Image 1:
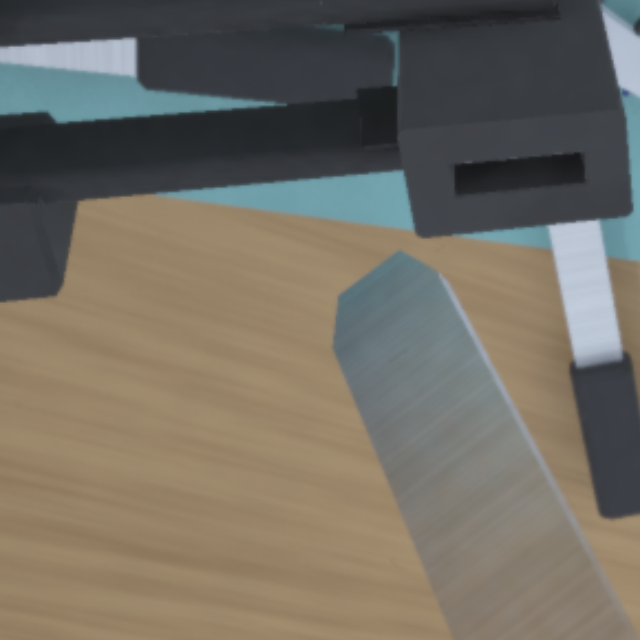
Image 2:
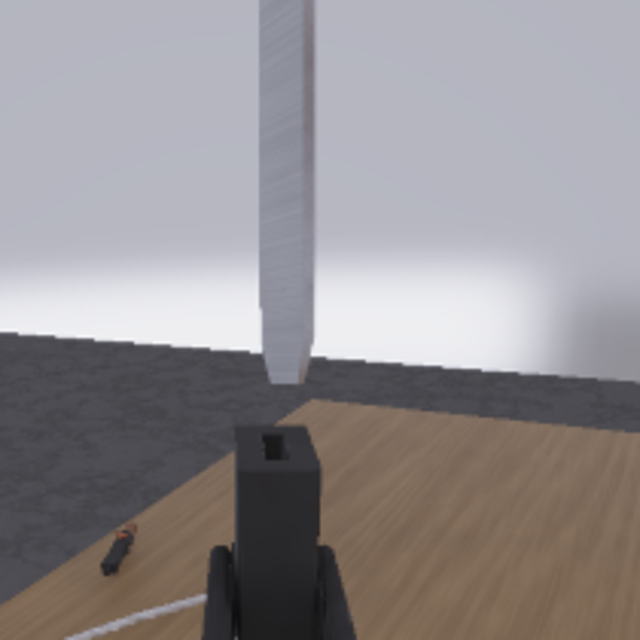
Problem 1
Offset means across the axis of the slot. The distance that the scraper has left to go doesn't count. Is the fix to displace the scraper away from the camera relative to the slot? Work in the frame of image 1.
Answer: No
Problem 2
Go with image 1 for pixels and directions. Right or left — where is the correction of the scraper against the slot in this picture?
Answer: Right
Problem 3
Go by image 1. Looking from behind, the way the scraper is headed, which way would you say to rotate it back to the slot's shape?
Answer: Clockwise.
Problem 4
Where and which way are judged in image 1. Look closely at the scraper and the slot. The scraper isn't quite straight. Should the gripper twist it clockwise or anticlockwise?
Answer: clockwise
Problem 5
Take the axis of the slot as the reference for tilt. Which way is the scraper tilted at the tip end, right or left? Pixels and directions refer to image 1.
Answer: Left
